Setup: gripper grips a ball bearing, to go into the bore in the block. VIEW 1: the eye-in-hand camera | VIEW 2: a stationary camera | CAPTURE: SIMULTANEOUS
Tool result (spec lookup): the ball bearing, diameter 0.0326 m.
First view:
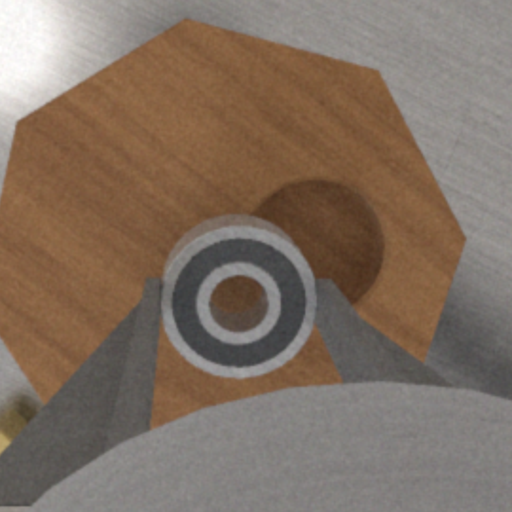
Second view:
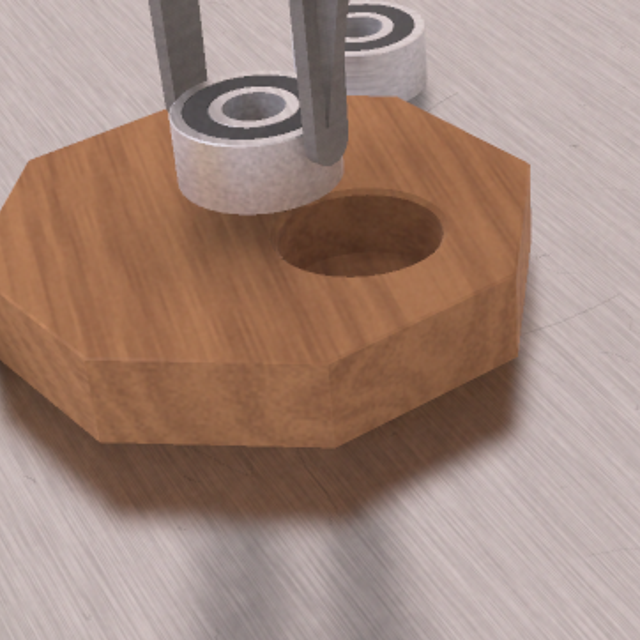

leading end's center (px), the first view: (234, 286)
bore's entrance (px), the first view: (314, 251)
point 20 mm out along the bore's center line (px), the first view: (328, 271)
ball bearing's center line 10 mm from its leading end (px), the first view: (237, 298)
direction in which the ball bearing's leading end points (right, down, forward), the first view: [0.01, -0.23, 0.97]
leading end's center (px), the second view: (261, 173)
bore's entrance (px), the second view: (359, 230)
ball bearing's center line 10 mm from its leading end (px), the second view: (255, 126)
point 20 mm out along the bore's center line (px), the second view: (352, 137)
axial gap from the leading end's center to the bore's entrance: 10.0 mm
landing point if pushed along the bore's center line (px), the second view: (266, 218)
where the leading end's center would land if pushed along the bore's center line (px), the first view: (232, 275)
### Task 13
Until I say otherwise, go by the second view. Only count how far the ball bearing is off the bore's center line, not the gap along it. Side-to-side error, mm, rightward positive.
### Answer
-18.1 mm
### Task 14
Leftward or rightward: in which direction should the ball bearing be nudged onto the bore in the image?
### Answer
Rightward
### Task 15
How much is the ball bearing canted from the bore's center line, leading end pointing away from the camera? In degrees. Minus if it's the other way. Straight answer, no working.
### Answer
0
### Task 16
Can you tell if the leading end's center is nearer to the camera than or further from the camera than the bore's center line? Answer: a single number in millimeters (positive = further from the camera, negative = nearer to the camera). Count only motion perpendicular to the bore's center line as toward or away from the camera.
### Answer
8.1
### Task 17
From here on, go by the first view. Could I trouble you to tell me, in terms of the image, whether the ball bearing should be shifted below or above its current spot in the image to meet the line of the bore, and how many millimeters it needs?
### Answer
Above, 5.9 mm
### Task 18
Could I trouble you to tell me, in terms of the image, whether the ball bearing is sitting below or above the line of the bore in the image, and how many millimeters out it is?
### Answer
Below, 5.9 mm
